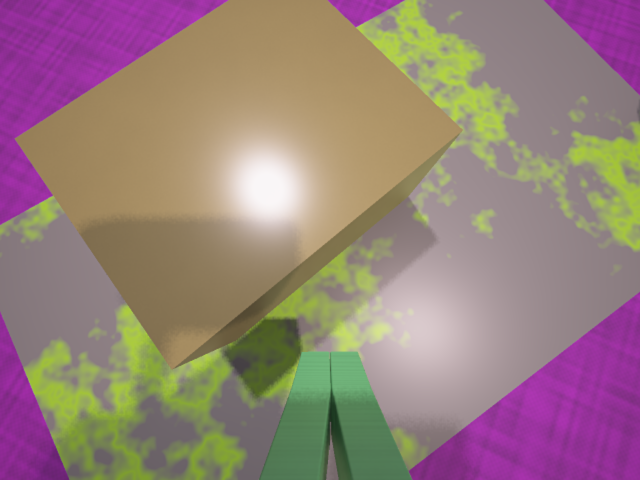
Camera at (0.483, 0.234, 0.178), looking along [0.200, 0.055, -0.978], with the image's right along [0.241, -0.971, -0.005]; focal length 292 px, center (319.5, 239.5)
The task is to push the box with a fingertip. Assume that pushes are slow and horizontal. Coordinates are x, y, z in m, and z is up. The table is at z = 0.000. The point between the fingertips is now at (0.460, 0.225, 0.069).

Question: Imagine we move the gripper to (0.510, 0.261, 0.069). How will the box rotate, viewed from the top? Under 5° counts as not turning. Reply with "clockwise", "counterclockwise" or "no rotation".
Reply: no rotation

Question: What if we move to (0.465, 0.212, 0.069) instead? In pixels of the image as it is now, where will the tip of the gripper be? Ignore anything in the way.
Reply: (371, 368)

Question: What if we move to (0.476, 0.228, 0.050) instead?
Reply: (331, 321)
